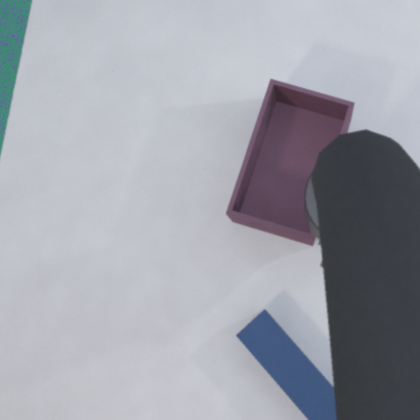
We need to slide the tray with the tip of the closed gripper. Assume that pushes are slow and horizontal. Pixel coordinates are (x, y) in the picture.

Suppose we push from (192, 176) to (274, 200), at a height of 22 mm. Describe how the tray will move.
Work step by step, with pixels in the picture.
In the picture, it goes mostly right.
The center of mass is at (292, 165).
The push's line passes below the center of mass.
Pushing right, below the center of mass, turns it counterclockwise.
Answer: It slides, and turns counterclockwise by about 20° (seen from above).
